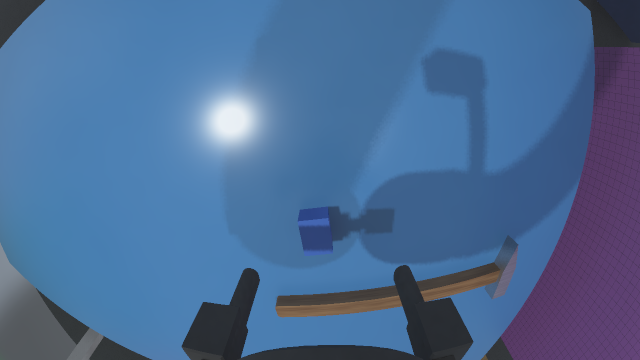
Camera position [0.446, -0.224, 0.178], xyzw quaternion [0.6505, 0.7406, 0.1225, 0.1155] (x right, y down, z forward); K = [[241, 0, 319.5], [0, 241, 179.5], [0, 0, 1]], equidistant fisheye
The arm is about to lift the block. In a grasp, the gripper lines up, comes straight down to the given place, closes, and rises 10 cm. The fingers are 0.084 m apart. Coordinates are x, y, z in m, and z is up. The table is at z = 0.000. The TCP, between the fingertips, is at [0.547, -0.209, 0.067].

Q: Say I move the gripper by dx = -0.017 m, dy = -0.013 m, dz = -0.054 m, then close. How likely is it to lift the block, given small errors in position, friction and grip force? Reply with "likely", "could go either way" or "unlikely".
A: could go either way

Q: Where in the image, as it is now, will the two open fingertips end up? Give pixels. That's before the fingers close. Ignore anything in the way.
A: [259, 211] and [366, 210]

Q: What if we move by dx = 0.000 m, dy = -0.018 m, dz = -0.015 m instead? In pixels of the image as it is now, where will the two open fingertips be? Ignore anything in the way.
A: [238, 257] and [362, 258]

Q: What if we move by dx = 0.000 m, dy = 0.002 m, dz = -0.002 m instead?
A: [263, 275] and [396, 272]

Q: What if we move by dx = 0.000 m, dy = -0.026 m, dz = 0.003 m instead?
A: [219, 272] and [353, 275]
